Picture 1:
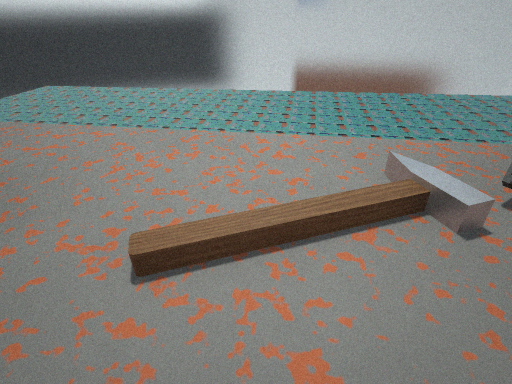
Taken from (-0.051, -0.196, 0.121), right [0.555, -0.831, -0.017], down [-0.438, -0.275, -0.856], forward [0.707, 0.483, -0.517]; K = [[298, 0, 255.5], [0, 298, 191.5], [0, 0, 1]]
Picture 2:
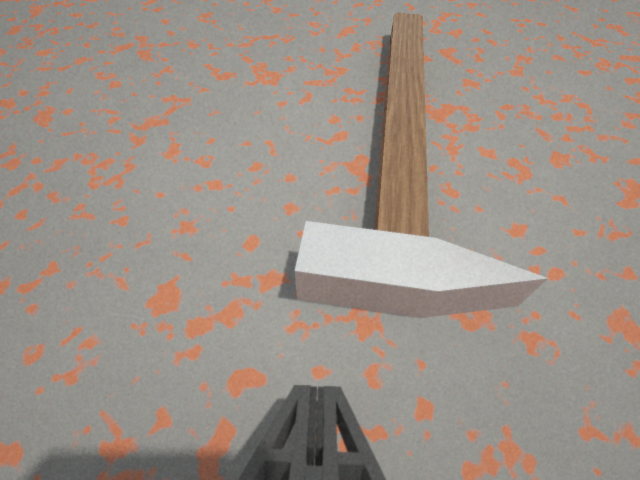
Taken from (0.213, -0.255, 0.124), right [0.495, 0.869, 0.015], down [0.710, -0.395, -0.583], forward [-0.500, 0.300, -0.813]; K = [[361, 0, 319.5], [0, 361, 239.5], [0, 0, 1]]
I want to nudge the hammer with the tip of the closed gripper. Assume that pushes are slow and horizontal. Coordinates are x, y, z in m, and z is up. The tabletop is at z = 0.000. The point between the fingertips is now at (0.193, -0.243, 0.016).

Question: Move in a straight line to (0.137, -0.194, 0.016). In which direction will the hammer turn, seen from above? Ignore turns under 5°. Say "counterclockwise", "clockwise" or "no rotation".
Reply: clockwise

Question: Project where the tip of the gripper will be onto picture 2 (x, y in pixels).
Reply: (353, 202)

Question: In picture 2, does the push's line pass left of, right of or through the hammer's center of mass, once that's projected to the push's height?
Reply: Left of it

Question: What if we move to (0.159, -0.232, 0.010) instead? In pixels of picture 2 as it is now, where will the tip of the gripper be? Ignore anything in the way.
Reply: (297, 293)

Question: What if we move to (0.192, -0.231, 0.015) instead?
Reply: (349, 373)

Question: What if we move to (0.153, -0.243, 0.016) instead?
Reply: (260, 287)
